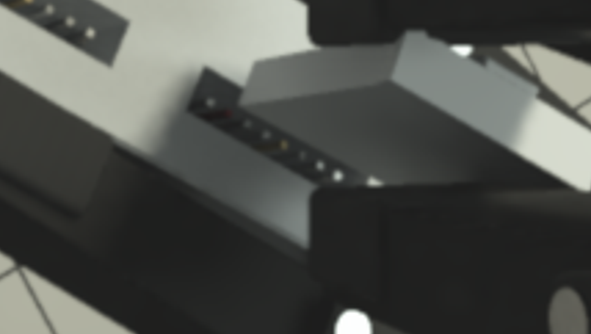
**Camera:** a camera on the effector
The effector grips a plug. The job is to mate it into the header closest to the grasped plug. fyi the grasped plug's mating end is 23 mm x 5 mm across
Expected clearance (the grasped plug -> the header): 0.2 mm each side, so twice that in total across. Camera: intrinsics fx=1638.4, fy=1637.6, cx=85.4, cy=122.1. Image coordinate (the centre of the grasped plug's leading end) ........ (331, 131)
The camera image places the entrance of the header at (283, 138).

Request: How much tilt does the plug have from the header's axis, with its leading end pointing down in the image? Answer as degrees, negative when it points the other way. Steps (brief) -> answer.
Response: Leading end at (331, 131)
20 mm back along its center line: (461, 115)
If it were straight, that would be at (455, 112)
The difference has a component of 3.9 px down in the image
At about 10.87 px/mm, that's 3.9 / 10.87 = 0.4 mm
Its tail end leans asin(0.4 / 20) = 1° that way, so its leading end points up in the image
=> -1
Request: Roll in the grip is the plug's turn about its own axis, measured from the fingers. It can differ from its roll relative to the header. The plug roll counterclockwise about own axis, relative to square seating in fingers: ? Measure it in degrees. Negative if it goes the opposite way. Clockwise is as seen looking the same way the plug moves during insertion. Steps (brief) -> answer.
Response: Across its leading end, its midline runs from (323, 153) to (338, 109)
Square in the fingers, that would run from (332, 155) to (329, 107)
So it's rolled about 26° clockwise
=> -26
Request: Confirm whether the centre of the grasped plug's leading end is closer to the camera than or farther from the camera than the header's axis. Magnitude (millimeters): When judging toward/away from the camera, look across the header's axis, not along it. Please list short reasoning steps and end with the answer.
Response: Leading end at (331, 131), header at (283, 138)
Gap along the axis ≈ 6.0 mm
Pushed straight in, it lands at (298, 136)
Its miss has a component of 16.1 px farther from the camera
Scale that way ≈ 7.93 px/mm
Offset = 16.1 / 7.93 = 2.0 mm
=> 2.0 mm farther
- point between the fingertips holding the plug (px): (413, 115)
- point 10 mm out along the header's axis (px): (337, 130)
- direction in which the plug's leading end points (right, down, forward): [-0.47, 0.08, 0.88]
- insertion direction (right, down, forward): [-0.44, 0.09, 0.89]
